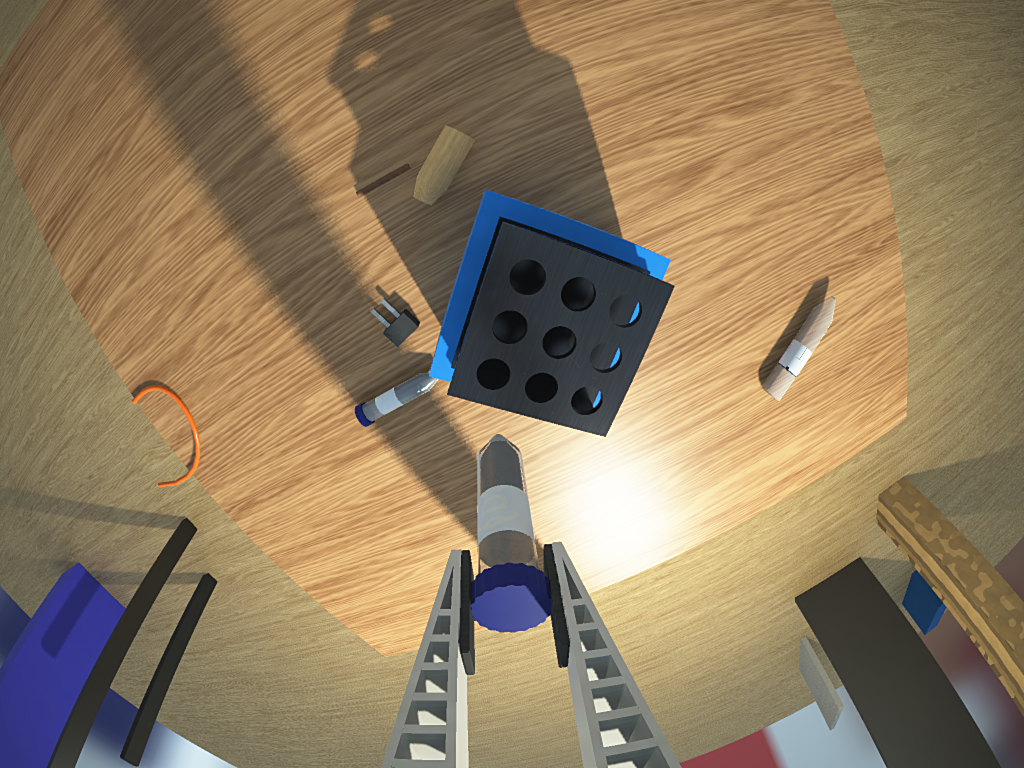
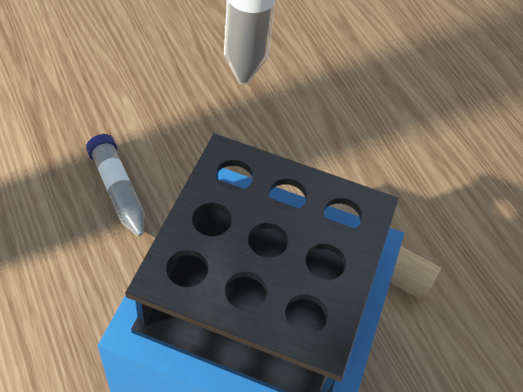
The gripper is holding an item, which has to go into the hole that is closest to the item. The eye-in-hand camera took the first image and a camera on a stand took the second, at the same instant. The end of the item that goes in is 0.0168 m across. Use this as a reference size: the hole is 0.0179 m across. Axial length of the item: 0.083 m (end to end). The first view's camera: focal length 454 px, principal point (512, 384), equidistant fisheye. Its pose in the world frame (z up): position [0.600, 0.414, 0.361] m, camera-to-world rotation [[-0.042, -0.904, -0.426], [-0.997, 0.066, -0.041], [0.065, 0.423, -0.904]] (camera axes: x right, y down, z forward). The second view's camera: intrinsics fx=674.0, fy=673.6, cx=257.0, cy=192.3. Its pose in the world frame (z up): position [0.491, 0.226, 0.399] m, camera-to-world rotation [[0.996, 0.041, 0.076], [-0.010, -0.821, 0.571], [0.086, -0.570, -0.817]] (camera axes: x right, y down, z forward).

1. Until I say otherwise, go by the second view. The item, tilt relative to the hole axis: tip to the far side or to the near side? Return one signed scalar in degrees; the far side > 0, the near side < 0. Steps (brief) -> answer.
If it were straight, the item would be seen about 44° from end-on
It's seen about 44° from end-on
Its tail end leans 44 - 44 = 0°
So: 0
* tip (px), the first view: (498, 438)
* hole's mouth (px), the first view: (493, 374)
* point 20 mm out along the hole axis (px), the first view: (494, 391)
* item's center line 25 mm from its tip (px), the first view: (501, 475)
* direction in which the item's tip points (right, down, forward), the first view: [-0.07, -0.42, 0.90]
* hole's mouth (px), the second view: (234, 175)
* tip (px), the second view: (243, 81)
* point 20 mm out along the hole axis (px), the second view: (236, 148)
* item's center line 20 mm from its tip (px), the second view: (247, 42)
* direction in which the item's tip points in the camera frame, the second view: [-0.09, 0.57, 0.82]
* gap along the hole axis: 62.7 mm
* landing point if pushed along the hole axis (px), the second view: (234, 175)
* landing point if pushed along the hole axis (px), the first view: (493, 374)
